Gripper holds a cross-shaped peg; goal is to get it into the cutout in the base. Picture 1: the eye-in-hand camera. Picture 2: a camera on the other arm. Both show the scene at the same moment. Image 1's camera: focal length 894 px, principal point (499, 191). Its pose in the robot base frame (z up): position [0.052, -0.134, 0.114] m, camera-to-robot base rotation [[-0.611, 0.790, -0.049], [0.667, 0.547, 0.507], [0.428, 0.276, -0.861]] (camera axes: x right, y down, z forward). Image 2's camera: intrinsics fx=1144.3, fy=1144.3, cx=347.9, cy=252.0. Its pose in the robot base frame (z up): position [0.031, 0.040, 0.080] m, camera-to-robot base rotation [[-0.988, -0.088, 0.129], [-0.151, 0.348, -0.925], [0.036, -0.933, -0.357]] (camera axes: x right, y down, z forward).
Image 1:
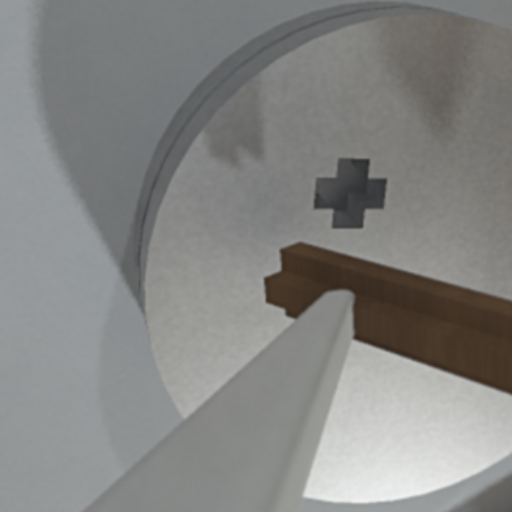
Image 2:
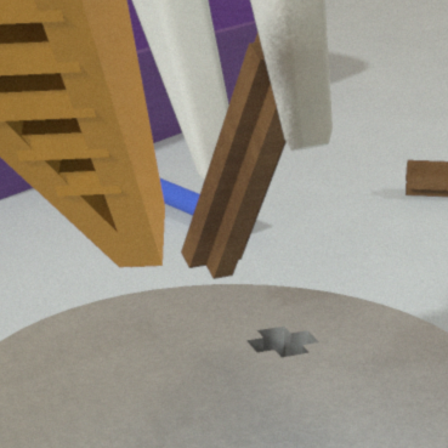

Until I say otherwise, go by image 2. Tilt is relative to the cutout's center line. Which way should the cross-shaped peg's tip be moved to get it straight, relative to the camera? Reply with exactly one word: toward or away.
toward

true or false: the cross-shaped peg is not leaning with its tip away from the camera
false

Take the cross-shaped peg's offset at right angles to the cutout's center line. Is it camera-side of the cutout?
No.

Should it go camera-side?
Yes.

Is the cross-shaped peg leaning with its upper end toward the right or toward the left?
Its upper end is leaning toward the right.

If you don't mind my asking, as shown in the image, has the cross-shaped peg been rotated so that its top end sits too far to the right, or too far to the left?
Its top end sits 14.7° too far to the right.

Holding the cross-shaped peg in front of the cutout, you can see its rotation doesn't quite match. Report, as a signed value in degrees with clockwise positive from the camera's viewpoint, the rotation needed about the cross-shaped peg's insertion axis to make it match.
+8.3 degrees

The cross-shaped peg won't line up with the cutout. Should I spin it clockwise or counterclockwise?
Spin it 8.3° clockwise.
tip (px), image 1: (292, 278)
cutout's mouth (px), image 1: (350, 193)
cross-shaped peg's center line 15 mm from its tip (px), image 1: (398, 311)
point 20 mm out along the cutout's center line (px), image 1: (408, 250)
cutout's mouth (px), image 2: (282, 341)
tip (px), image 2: (211, 255)
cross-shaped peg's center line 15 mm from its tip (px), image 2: (240, 173)
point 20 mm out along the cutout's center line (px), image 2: (285, 194)
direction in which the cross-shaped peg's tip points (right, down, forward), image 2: [-0.32, 0.67, 0.67]
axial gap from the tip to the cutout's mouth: 9.6 mm
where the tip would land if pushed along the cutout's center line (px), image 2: (211, 323)
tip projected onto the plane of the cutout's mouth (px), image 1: (273, 248)
